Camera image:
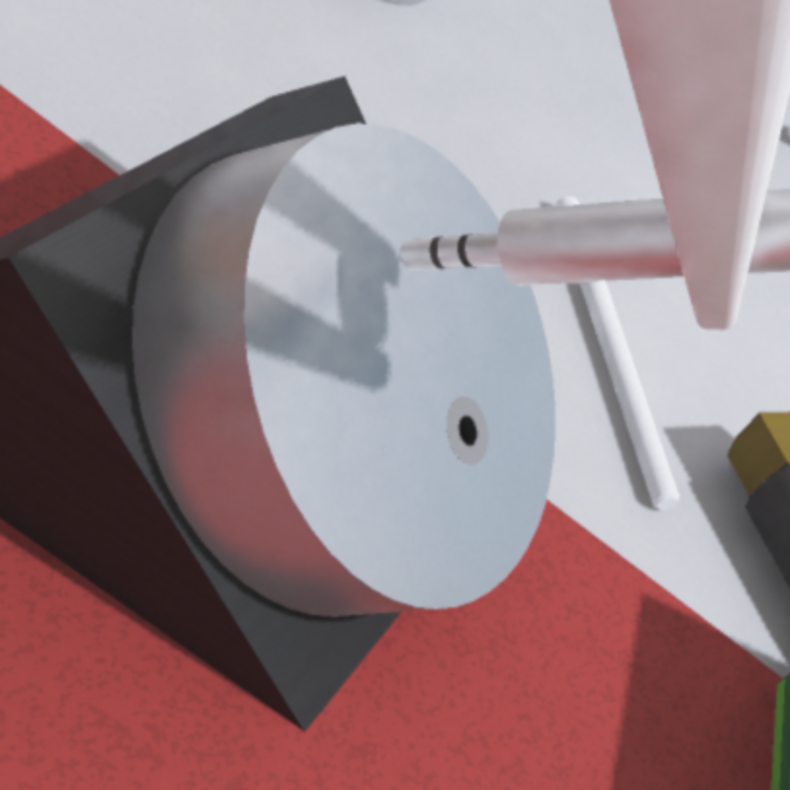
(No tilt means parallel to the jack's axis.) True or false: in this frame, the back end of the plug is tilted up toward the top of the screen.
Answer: False

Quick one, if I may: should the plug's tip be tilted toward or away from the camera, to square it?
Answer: Away

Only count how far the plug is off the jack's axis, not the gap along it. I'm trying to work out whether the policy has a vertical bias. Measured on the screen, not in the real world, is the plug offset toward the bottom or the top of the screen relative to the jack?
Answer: Top

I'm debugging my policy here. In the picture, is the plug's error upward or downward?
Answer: Upward

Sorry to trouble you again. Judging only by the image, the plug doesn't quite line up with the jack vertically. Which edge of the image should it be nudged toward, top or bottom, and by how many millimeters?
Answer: Bottom, 21.2 mm

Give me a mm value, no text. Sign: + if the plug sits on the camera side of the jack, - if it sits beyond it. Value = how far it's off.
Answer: 13.0
